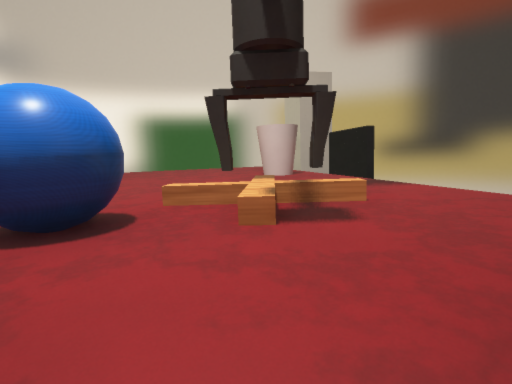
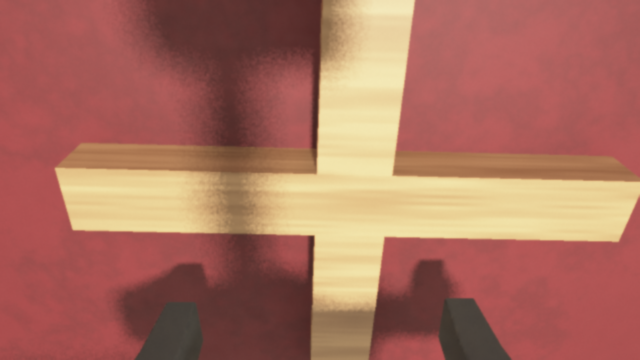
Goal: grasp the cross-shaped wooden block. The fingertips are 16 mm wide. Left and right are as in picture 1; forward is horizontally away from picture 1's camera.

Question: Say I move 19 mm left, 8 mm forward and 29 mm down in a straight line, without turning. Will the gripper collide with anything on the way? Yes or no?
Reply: Yes
